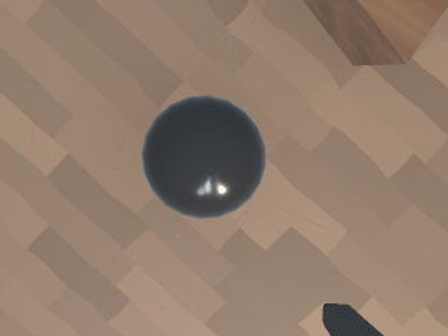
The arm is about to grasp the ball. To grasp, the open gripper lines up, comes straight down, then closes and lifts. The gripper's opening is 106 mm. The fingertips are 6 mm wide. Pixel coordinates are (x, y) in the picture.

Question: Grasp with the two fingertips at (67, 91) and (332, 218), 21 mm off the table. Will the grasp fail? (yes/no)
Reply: no
